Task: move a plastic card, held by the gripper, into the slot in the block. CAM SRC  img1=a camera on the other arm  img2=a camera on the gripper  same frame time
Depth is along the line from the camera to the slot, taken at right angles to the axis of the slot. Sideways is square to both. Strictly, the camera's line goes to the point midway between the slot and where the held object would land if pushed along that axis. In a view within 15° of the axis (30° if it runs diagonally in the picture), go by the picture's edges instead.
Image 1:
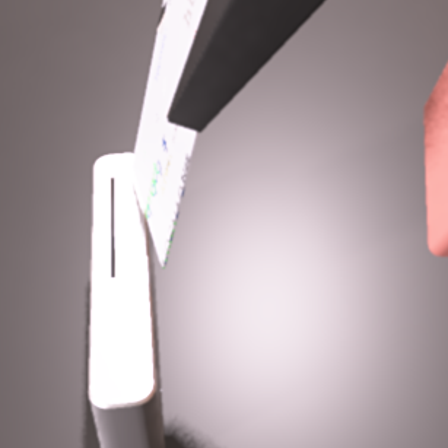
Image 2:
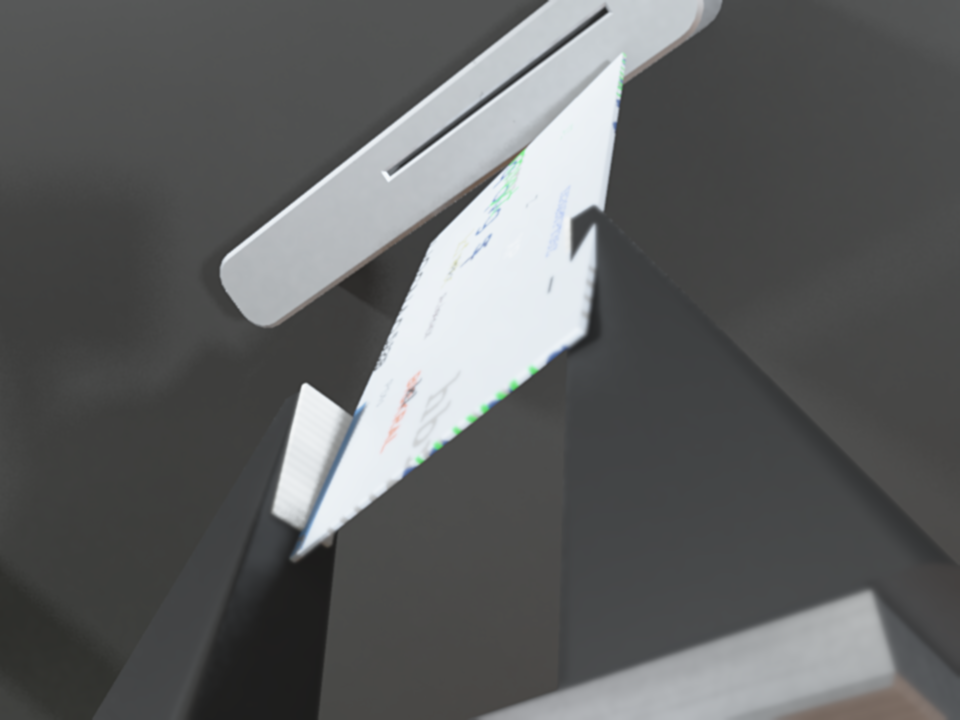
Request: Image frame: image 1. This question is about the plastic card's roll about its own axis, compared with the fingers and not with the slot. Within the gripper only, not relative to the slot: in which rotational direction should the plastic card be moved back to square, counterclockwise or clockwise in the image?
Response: Clockwise

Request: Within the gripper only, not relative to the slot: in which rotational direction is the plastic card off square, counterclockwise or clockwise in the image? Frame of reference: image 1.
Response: Counterclockwise

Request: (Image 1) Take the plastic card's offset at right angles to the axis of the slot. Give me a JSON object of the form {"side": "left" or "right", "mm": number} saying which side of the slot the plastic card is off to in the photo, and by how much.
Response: {"side": "right", "mm": 12.5}

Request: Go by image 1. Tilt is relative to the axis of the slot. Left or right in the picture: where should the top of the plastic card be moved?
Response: Left

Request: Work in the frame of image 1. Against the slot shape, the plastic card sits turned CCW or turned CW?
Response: CCW

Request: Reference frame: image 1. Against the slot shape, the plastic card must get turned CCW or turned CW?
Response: CW
